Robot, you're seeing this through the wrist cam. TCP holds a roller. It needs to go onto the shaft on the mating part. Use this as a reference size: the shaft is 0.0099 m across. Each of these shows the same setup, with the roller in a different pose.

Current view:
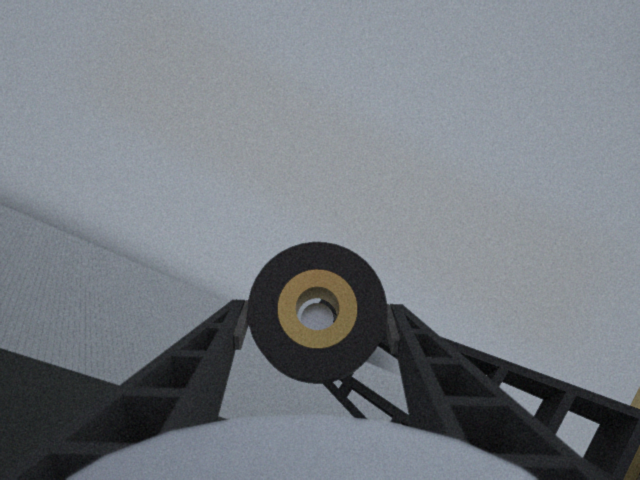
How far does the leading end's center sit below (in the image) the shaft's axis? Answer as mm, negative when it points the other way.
0.0
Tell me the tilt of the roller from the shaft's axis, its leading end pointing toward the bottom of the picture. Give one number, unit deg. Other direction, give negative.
0
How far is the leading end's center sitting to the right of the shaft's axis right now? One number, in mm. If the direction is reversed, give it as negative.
0.0

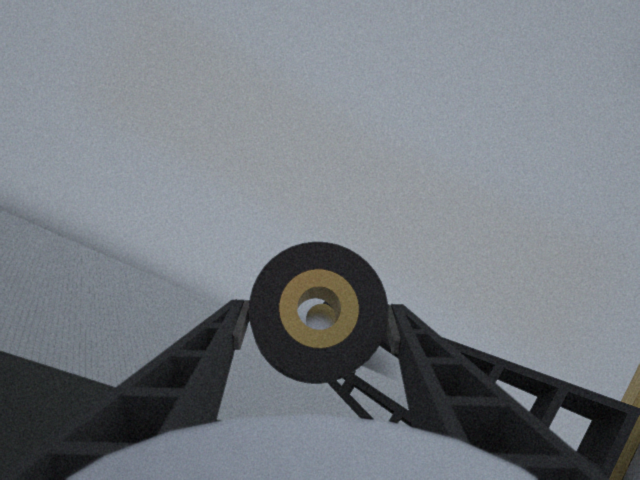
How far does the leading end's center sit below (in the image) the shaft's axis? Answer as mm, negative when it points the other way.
1.5
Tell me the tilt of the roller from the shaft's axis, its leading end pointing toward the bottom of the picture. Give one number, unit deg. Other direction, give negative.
0
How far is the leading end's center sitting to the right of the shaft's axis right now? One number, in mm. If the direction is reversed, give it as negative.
-1.9

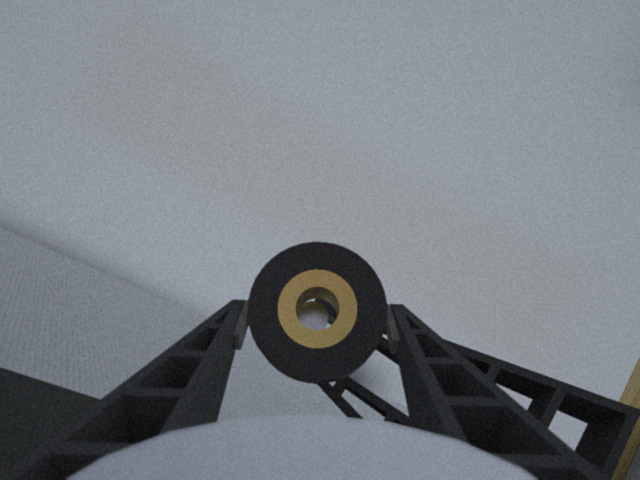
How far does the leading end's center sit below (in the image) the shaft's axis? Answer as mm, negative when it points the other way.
0.9
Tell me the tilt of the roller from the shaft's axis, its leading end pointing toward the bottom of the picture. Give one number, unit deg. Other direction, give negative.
-2
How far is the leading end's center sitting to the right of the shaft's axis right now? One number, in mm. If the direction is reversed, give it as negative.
1.4

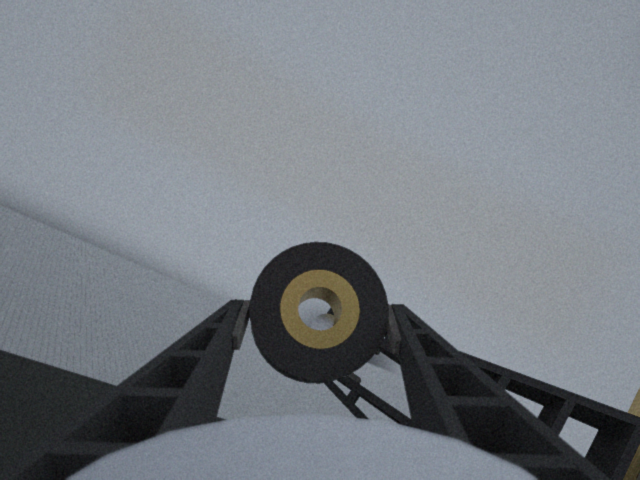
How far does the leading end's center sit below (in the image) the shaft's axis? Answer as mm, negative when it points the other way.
-2.0
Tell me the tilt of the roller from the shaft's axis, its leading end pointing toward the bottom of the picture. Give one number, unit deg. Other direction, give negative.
0
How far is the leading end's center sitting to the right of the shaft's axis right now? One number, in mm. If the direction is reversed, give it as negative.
-3.8

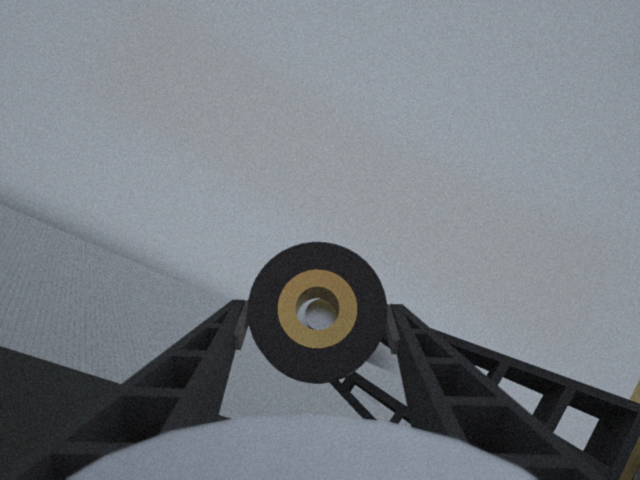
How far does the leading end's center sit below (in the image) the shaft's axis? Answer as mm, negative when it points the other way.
1.6
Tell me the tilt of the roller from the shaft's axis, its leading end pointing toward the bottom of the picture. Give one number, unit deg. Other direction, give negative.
0
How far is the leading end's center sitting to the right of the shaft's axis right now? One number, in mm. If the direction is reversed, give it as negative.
-1.2

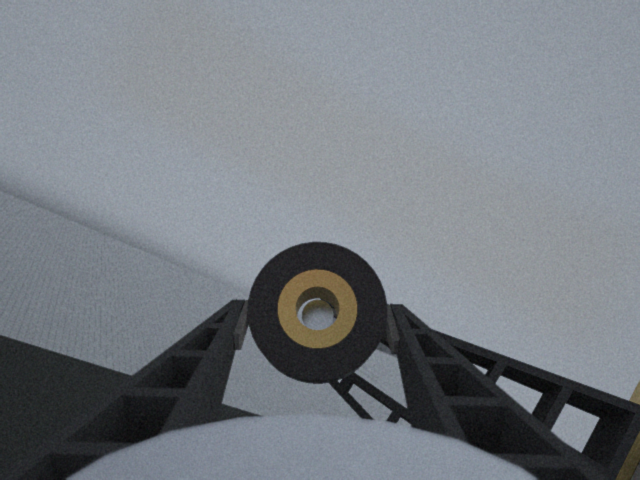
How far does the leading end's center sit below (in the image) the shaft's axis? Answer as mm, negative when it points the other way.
1.6
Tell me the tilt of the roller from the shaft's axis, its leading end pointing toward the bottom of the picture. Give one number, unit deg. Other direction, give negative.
1
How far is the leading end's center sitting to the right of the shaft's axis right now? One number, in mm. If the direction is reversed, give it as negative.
0.0

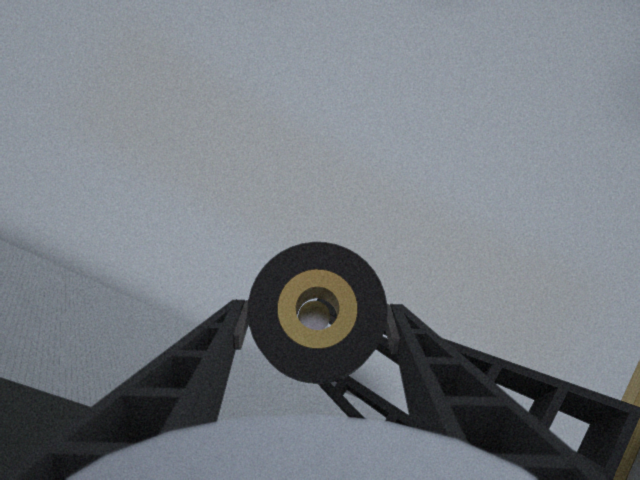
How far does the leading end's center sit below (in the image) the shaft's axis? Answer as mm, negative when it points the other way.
1.2
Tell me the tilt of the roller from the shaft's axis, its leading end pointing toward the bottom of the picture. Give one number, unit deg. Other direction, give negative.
-3
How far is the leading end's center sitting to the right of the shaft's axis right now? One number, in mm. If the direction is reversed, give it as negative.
0.9

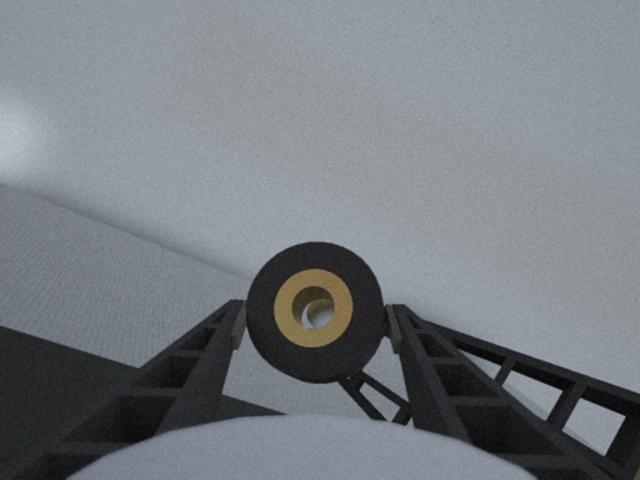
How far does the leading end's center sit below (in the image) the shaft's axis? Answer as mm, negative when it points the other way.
2.4
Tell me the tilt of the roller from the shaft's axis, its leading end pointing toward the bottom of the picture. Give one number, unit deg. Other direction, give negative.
1
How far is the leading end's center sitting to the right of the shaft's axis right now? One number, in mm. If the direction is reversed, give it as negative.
0.4
